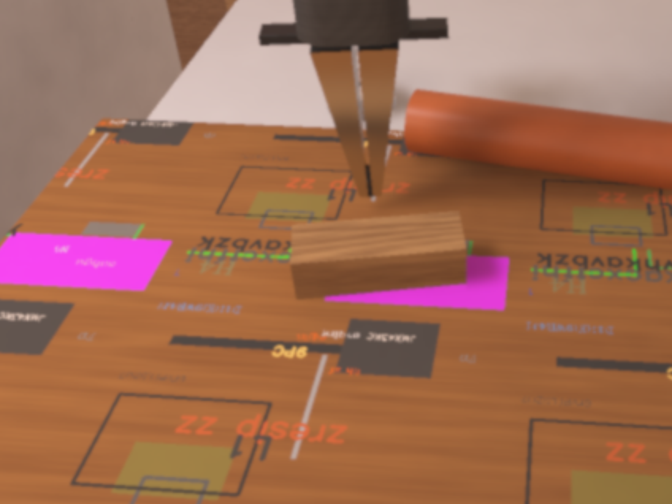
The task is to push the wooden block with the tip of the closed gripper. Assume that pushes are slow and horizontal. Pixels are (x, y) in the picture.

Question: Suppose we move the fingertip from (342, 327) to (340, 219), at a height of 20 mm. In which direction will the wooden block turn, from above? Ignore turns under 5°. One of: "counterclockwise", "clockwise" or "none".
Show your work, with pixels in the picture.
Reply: In the picture, it goes mostly up.
The center of mass is at (379, 254). Projected to the push's height, it's at (378, 244).
The push's line passes left of the center of mass.
Pushing up, left of the center of mass, turns it clockwise.
Answer: clockwise
